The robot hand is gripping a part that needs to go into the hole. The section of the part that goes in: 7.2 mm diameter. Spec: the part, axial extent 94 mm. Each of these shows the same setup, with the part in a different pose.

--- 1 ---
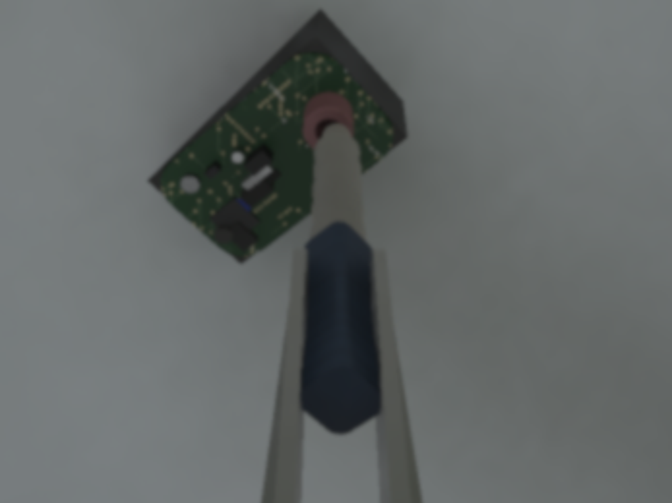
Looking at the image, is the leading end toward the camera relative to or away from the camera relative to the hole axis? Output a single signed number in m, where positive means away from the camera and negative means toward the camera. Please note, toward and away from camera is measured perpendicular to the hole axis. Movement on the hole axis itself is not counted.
0.0001
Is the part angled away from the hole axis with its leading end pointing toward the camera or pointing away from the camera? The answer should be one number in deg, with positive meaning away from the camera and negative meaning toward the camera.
0
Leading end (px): [336, 135]
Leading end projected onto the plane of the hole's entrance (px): [336, 131]

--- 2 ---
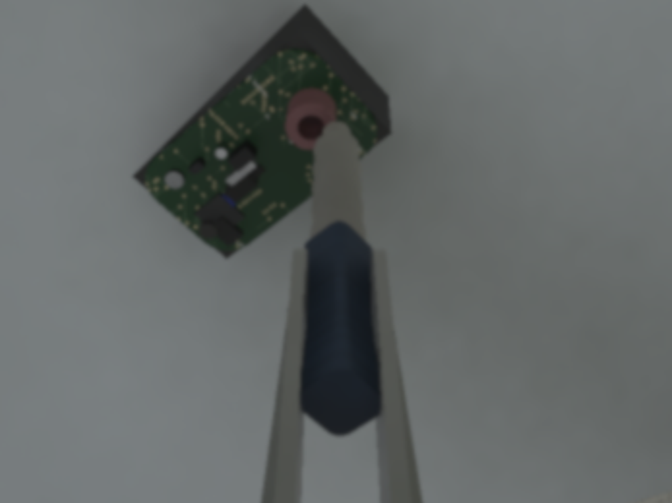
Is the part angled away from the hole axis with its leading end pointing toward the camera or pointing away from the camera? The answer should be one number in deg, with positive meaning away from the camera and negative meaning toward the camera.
0
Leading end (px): [336, 133]
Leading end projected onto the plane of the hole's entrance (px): [336, 128]

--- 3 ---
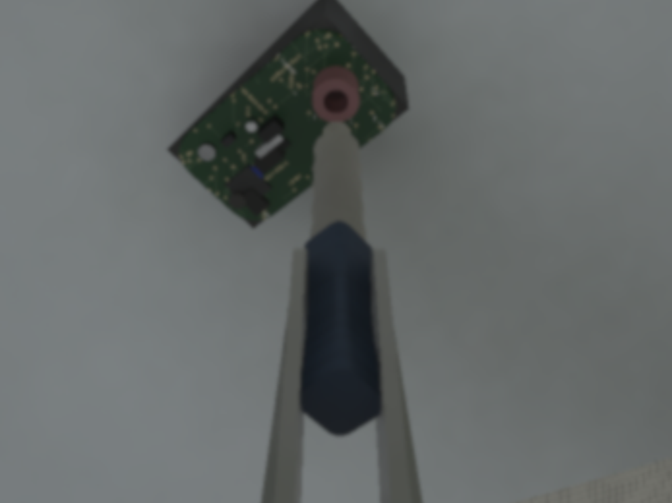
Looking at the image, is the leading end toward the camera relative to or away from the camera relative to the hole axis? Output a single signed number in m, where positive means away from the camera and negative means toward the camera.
0.0001
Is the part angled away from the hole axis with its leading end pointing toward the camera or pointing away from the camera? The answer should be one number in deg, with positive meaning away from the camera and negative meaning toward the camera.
0
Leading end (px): [336, 133]
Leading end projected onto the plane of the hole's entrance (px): [336, 102]

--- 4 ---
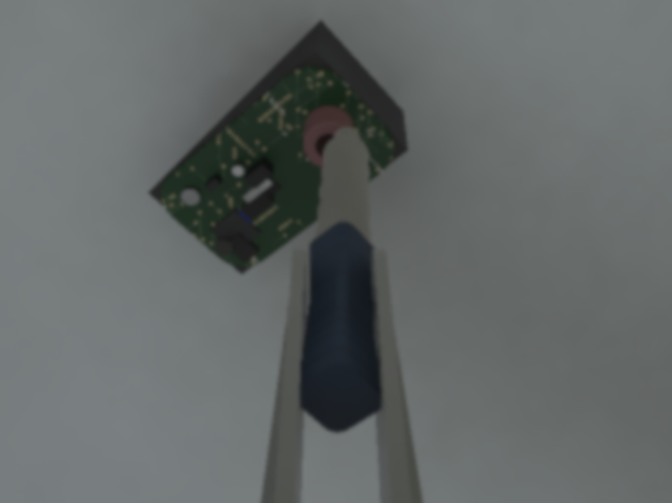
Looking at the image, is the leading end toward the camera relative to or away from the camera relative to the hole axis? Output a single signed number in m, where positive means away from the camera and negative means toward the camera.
-0.0025
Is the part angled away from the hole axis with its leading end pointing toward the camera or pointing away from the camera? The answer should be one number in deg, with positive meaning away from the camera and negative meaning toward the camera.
2
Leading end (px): [346, 138]
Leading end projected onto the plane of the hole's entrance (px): [346, 137]
